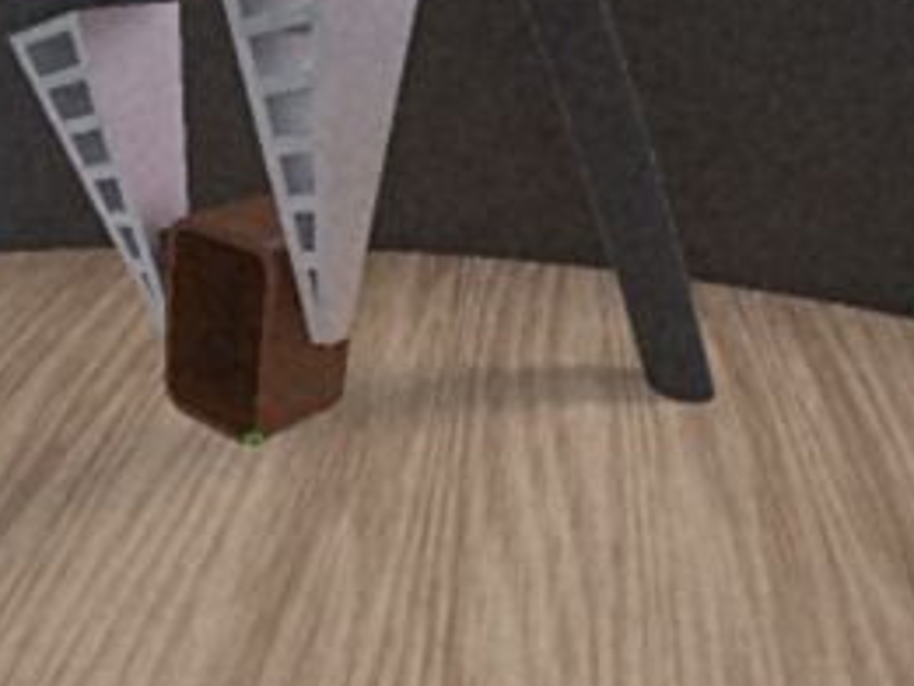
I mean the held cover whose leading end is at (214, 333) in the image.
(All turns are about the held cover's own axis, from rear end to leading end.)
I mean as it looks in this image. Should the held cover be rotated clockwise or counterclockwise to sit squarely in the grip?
counterclockwise
